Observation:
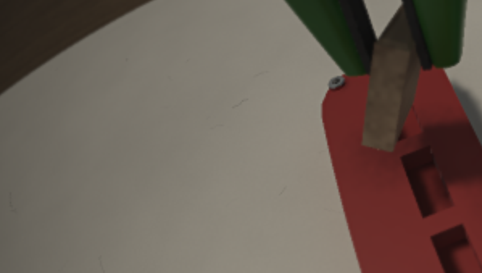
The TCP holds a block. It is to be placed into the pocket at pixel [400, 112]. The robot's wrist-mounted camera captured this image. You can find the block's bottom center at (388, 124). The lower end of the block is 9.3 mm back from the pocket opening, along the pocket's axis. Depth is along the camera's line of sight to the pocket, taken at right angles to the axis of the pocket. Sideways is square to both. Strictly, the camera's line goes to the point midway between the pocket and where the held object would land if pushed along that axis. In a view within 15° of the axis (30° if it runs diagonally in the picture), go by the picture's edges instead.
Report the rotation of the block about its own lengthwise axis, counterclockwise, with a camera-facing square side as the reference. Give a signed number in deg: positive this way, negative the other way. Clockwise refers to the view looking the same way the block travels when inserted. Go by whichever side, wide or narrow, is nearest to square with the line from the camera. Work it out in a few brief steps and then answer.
Across its bottom, its midline runs from (378, 122) to (399, 127)
Square to the camera, that would run from (378, 123) to (399, 125)
So it's rolled about 11° clockwise
So: -11
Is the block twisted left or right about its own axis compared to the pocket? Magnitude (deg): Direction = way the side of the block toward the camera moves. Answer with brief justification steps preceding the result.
Across its bottom, its midline runs from (378, 122) to (399, 127)
Matched to the pocket, that would run from (378, 125) to (399, 123)
So it's rolled about 29° left
So: Left, 29°
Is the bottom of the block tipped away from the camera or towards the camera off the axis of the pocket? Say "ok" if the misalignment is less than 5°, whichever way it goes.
ok
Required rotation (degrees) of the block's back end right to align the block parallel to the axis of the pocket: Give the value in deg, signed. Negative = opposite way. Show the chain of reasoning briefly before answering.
Bottom at (388, 124)
20 mm back along its center line: (403, 38)
If it were straight, that would be at (365, 45)
The difference has a component of 38.4 px right
At about 5.7 px/mm, that's 38.4 / 5.7 = 6.7 mm
Its back end leans asin(6.7 / 20) = 20° that way, so its bottom points left
So: -20
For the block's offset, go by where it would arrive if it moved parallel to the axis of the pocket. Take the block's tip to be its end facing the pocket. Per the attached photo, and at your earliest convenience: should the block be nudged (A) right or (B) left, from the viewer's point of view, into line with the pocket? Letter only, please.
A
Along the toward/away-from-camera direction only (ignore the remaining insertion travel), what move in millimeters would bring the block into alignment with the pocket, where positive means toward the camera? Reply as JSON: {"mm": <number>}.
{"mm": -13.1}
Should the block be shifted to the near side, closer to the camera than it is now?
No
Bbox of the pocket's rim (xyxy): [378, 84, 423, 142]
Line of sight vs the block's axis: 51°
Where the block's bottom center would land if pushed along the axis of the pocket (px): (398, 155)
